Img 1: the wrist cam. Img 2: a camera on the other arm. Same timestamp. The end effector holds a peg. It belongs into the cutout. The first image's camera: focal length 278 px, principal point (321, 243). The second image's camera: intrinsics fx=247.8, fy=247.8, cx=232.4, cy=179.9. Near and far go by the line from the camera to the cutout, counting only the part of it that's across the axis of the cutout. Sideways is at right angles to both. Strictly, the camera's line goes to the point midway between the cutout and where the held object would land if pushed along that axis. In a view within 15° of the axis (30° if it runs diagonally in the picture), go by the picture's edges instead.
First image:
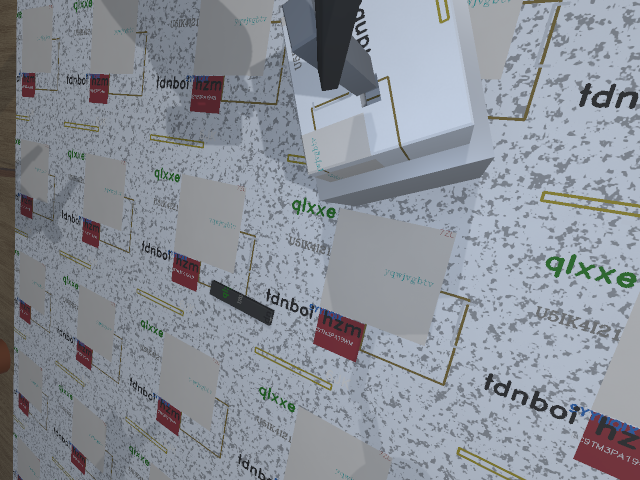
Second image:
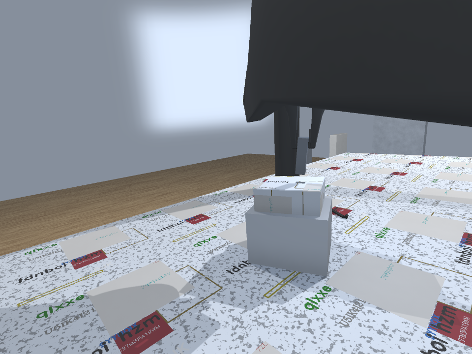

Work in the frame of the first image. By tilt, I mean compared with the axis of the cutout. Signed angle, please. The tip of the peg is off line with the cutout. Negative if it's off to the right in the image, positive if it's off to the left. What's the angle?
-7.5°
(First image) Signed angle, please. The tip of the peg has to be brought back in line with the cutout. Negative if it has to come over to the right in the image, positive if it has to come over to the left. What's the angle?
7.5°
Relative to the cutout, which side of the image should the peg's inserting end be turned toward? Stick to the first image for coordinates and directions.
Left
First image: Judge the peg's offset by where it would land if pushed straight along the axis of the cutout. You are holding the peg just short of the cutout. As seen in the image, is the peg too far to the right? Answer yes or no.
Yes
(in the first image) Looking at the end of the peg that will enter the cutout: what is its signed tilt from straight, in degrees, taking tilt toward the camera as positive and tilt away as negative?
-3.9°
